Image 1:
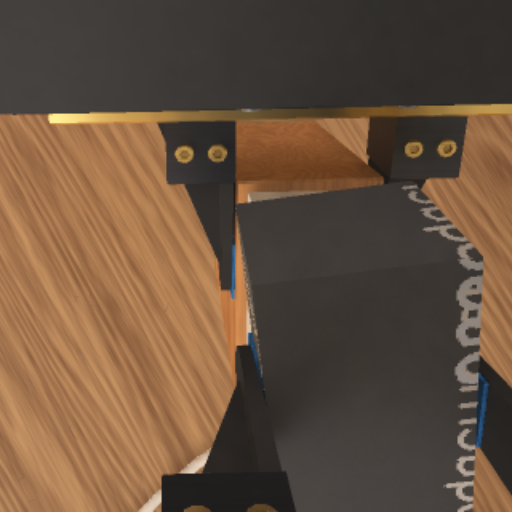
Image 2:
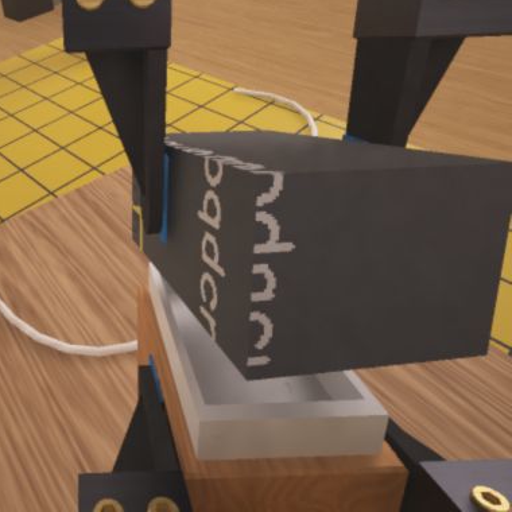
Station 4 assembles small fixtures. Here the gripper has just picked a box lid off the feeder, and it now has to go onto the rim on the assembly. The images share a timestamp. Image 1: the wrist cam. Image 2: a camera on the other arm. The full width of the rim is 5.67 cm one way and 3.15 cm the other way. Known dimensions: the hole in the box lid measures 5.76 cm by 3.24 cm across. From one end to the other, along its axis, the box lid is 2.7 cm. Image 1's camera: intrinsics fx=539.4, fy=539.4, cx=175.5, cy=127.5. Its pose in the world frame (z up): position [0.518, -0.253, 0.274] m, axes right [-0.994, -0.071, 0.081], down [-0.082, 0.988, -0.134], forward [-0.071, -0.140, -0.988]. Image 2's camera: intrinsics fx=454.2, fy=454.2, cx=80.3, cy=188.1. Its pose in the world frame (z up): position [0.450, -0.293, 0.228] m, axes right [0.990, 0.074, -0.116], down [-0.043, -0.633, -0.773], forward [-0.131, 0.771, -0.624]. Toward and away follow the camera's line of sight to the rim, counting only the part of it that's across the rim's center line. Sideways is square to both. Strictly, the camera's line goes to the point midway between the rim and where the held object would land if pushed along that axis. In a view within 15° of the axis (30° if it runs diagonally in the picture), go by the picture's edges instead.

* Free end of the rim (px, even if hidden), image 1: [314, 310]
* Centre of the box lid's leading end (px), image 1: [330, 314]
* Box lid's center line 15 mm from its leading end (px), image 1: [350, 364]
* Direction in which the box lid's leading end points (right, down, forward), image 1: [0.01, -0.34, 0.94]
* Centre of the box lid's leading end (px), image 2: [256, 281]
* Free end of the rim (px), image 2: [237, 318]
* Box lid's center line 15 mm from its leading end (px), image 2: [260, 208]
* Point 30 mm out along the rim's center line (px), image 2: [247, 192]
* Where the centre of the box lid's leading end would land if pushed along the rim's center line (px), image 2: [250, 339]
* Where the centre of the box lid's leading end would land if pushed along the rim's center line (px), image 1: [314, 282]
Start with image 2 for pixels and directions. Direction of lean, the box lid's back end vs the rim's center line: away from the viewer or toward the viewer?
Away
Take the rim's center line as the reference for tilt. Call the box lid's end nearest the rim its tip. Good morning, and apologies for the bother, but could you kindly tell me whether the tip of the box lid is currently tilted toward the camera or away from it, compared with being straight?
Toward
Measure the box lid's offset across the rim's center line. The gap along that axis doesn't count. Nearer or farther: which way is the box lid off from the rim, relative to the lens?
Nearer
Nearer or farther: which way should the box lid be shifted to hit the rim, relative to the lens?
Farther
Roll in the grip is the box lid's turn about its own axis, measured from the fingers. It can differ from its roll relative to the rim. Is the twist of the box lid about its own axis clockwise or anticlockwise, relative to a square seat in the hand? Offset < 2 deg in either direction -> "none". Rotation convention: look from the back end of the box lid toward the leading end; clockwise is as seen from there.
Anticlockwise
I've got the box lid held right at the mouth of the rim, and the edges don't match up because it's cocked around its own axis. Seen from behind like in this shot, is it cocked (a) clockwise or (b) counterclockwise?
b
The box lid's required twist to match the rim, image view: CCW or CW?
CW
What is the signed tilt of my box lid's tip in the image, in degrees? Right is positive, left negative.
2°
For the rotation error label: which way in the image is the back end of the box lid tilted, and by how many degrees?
Left, 2°
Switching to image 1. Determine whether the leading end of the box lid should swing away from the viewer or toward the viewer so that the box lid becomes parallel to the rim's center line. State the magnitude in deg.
6 deg away
